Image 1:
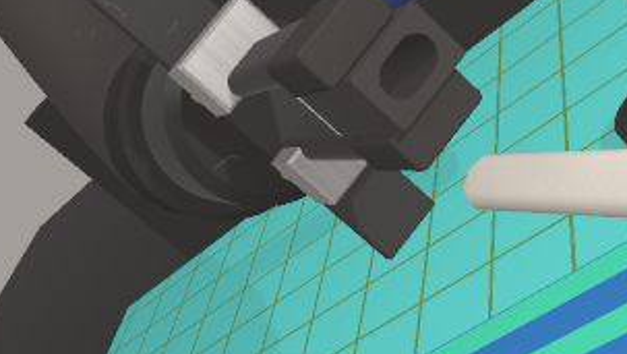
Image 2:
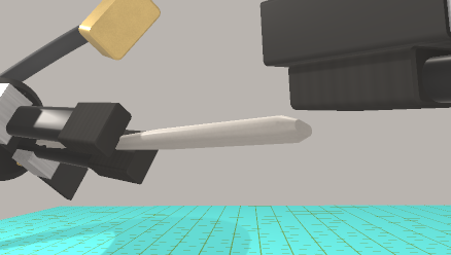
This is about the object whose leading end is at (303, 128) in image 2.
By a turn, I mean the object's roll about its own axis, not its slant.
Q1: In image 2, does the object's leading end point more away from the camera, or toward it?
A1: Toward
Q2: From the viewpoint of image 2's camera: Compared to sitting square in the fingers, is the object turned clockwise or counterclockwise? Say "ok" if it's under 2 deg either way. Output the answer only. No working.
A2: Counterclockwise
